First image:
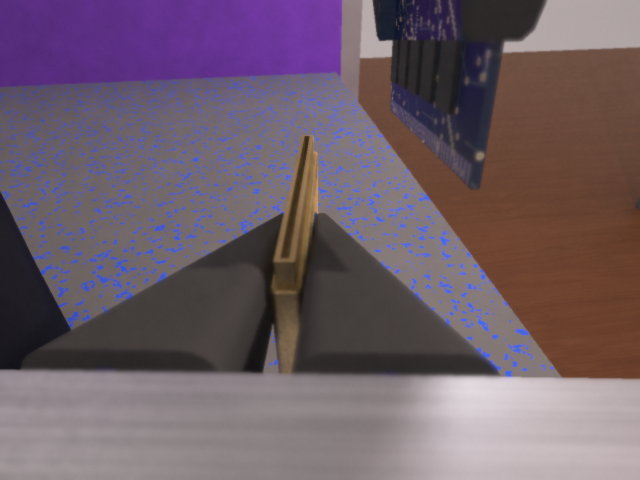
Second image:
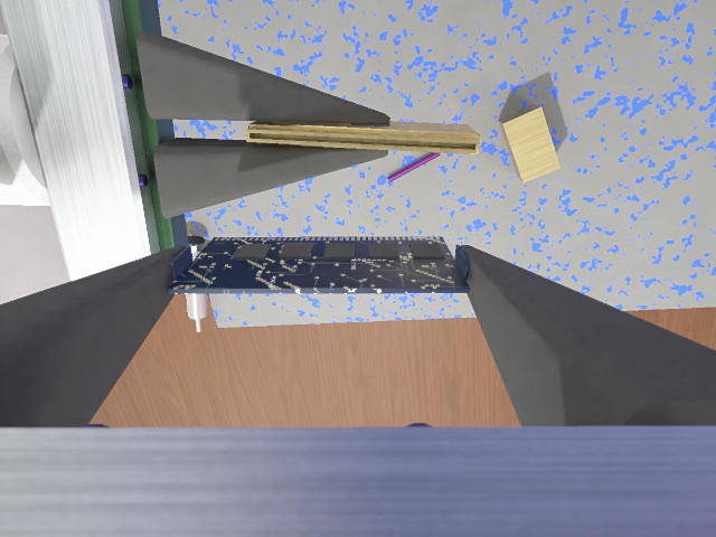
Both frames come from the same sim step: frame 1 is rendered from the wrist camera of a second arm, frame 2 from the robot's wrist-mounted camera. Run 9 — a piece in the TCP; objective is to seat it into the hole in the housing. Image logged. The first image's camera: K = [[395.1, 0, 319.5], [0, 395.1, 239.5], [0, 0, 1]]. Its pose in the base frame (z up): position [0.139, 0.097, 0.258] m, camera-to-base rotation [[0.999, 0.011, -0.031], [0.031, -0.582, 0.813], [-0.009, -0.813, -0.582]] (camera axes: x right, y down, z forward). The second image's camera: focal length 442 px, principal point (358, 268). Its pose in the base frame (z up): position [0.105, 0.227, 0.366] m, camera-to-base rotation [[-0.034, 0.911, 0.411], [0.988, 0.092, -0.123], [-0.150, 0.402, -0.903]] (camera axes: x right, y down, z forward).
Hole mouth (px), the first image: (299, 179)
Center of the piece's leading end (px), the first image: (418, 136)
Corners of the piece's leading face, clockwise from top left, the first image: (391, 111), (395, 111), (475, 185), (466, 186)
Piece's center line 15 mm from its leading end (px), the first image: (424, 73)
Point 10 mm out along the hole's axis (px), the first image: (297, 147)
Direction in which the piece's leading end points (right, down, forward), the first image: [0.02, 0.89, 0.45]
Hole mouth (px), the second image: (360, 141)
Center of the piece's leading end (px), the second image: (328, 238)
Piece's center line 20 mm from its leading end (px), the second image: (324, 259)
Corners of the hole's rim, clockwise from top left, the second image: (253, 133), (471, 143), (470, 149), (253, 138)
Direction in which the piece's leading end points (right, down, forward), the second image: [0.00, -0.39, 0.92]
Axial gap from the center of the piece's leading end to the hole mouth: 16.0 mm
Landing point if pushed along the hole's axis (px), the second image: (334, 225)
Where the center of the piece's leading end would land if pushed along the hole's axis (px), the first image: (412, 192)

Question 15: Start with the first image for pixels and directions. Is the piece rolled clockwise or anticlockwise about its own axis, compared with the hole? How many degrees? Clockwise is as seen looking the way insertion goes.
2° anticlockwise

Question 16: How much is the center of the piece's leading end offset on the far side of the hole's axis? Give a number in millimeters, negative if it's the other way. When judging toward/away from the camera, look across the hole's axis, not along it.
-7.1

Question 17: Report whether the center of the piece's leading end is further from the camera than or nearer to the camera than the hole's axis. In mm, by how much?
7.1 mm nearer

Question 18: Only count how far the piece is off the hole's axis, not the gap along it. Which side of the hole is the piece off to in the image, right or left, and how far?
Right, 32.8 mm

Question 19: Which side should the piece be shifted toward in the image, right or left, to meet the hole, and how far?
Left, 32.8 mm

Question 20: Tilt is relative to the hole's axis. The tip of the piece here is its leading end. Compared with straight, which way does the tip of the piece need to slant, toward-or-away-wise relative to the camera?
Away from the camera

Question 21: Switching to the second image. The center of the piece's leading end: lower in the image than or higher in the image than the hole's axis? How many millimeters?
32.1 mm lower

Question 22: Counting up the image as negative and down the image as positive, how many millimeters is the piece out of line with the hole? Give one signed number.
+32.1 mm
